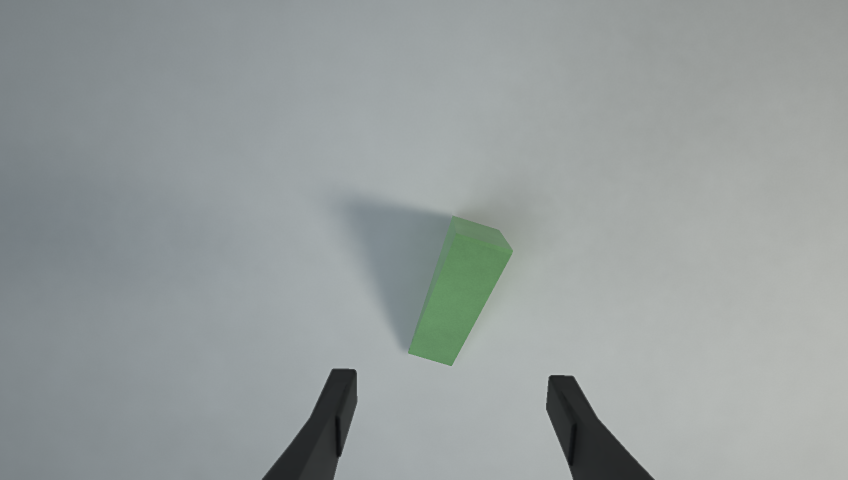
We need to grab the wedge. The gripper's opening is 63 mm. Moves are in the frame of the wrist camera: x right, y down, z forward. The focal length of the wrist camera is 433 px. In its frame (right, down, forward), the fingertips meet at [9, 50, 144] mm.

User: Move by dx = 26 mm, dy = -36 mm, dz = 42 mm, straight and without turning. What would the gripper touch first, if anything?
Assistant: Nothing

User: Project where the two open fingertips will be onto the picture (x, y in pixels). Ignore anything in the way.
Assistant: [432, 269] and [579, 273]
